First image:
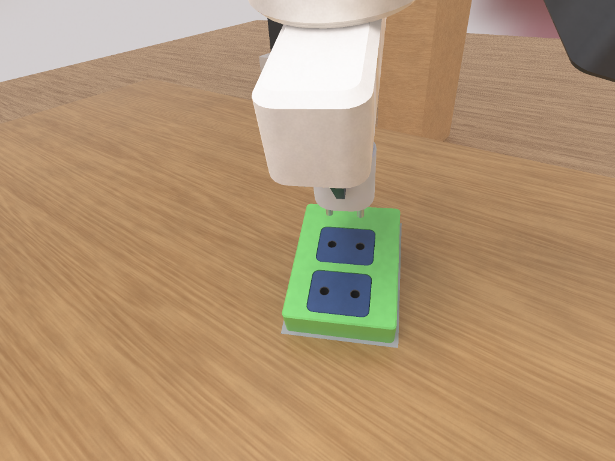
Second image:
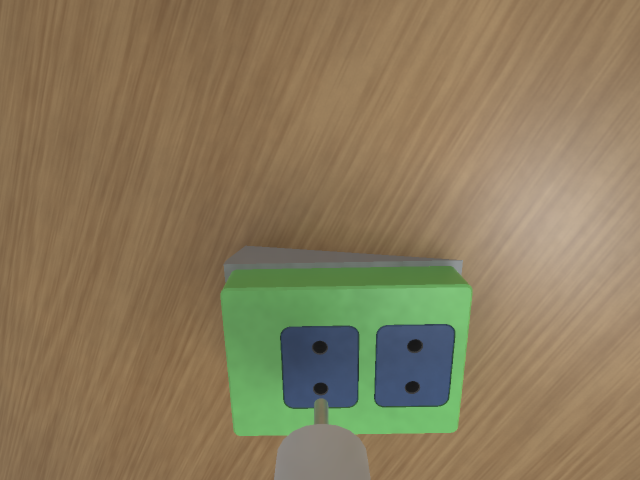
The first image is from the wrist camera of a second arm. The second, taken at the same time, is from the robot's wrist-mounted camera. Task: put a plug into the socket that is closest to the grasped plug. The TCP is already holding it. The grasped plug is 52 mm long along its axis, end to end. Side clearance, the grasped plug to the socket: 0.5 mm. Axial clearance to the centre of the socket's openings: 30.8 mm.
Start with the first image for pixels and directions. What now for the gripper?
It's lined up and straight, so push it straight in.

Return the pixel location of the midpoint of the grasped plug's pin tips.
[344, 214]

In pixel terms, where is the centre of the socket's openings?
[346, 245]

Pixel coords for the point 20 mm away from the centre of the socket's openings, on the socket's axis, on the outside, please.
[345, 226]

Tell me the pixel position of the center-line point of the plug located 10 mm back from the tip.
[344, 203]

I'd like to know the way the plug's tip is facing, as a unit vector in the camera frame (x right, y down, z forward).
[0.11, 0.64, 0.76]

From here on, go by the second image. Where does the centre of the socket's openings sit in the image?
[320, 368]

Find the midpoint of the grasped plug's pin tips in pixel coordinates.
[321, 427]

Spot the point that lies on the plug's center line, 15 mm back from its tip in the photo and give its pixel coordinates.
[322, 467]

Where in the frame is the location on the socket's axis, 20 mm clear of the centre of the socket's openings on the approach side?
[320, 404]

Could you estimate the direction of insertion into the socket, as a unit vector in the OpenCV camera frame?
[0.00, -0.29, 0.96]

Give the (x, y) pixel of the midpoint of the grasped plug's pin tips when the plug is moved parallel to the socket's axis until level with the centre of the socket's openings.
[320, 368]

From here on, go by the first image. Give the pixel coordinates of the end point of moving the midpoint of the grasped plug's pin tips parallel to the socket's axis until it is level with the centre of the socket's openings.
[346, 245]
